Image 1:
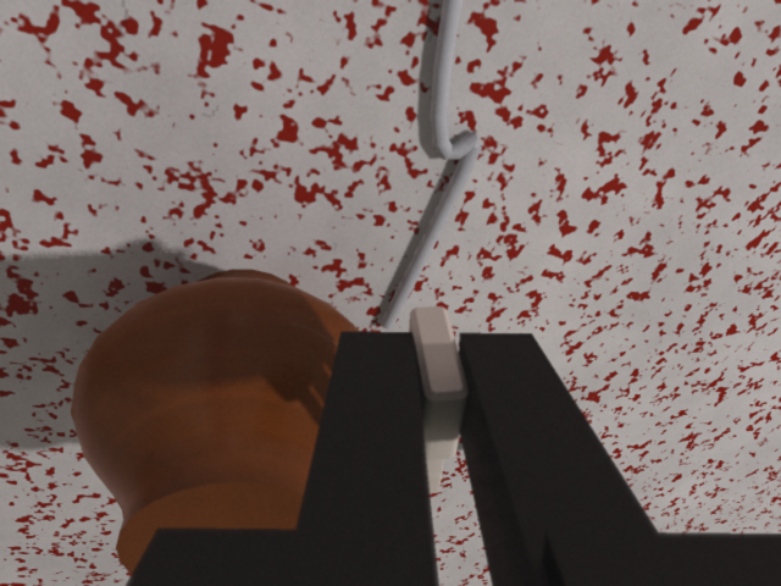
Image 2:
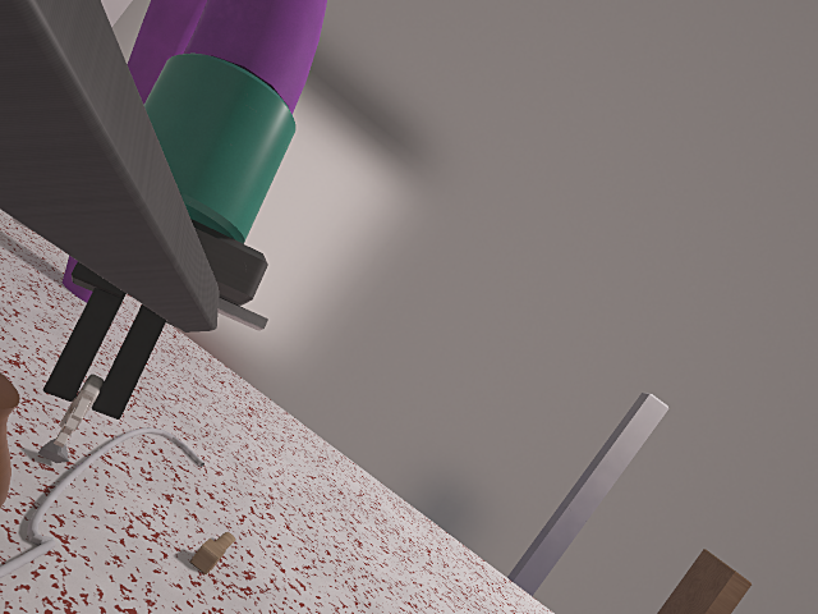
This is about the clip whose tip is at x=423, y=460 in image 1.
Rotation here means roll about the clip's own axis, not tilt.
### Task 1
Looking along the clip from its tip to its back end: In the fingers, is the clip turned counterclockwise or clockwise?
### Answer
Clockwise
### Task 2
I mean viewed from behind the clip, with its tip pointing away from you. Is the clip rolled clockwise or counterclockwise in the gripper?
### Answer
Counterclockwise
